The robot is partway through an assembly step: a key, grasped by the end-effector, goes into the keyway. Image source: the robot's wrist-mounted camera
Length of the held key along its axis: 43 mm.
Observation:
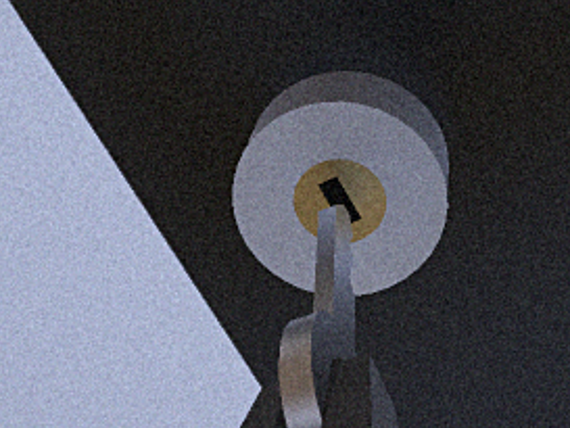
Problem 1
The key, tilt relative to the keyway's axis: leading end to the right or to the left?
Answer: left
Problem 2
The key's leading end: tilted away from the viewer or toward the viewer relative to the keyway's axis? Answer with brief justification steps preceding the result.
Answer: If it were straight, the key would be seen about 29° from end-on
It's seen about 37° from end-on
Its rear end leans 37 - 29 = 8° away from the viewer, so its leading end points toward the viewer
So: toward
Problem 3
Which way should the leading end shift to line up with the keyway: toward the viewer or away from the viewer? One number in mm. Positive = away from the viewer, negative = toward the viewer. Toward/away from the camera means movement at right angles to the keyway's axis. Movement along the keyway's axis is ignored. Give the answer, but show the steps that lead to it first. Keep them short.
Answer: Leading end at (337, 212), keyway at (339, 201)
Gap along the axis ≈ 2.0 mm
Pushed straight in, it lands at (339, 206)
Its miss has a component of 4.2 px away from the viewer
Scale that way ≈ 6.67 px/mm
Offset = 4.2 / 6.67 = 0.6 mm
So: -0.6
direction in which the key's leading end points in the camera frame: [-0.07, -0.43, 0.90]
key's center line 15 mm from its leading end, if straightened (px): (324, 272)
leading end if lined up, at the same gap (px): (338, 208)
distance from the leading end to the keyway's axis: 0.6 mm
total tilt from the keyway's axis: 10 degrees
